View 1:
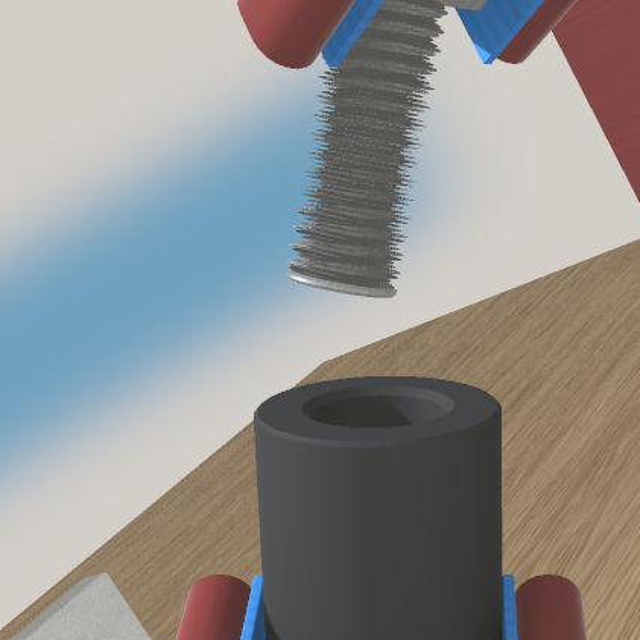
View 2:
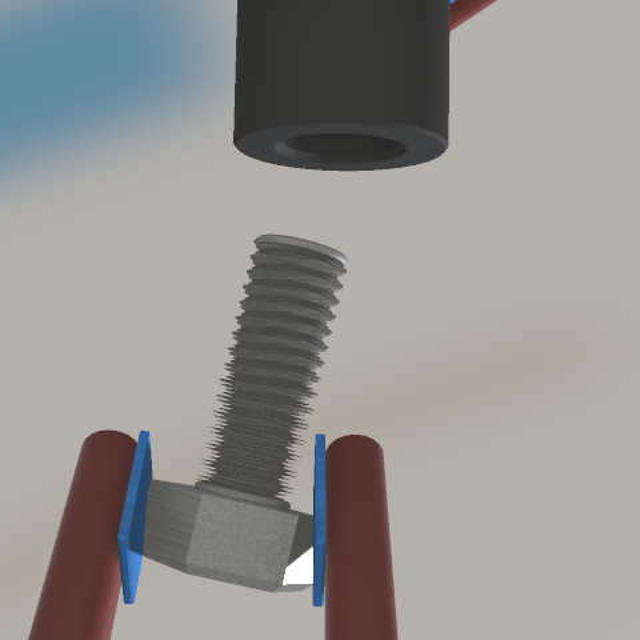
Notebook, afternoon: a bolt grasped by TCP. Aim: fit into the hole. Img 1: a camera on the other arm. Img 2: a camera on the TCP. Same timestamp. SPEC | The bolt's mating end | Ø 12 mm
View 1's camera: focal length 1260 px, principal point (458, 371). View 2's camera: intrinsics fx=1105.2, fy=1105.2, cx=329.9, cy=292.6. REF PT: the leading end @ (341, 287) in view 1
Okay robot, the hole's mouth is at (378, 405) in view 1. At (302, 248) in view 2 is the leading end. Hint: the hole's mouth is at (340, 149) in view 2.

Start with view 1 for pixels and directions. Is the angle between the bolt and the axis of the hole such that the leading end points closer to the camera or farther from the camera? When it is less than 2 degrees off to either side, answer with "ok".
Closer
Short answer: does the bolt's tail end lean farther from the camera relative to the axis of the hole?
Yes
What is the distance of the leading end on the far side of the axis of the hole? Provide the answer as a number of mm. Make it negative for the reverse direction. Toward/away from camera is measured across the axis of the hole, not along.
11.3
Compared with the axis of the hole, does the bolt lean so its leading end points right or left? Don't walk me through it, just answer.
Left
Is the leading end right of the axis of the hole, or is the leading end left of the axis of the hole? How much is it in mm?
Left, 3.3 mm
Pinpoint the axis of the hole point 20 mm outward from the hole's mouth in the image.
(372, 200)
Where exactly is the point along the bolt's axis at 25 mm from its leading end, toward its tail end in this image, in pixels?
(383, 44)
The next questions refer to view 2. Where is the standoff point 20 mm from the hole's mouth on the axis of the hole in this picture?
(337, 326)
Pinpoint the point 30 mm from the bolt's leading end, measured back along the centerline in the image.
(243, 492)
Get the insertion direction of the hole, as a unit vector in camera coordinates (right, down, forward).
[0.02, -0.99, 0.10]
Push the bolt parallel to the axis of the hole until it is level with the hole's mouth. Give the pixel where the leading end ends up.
(304, 169)
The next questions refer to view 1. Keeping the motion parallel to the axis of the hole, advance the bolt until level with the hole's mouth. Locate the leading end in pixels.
(344, 378)
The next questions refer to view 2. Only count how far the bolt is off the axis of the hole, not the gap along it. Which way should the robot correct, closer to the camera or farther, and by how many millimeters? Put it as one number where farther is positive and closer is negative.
-11.0 mm
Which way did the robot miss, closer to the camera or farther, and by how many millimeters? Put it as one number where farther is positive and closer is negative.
+11.0 mm
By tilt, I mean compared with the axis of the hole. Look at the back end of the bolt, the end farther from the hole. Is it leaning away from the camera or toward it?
Toward it
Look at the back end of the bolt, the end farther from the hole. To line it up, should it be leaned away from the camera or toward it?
Away
